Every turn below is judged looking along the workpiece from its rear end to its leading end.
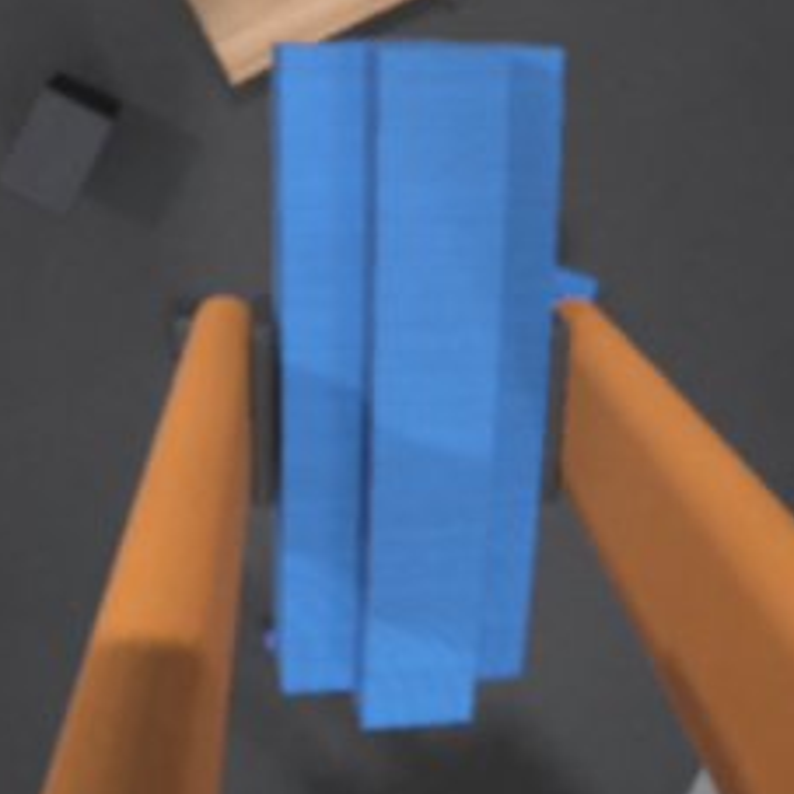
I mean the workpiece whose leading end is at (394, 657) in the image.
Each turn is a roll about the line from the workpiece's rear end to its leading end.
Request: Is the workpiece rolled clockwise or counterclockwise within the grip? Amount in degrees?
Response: counterclockwise, 6.0°
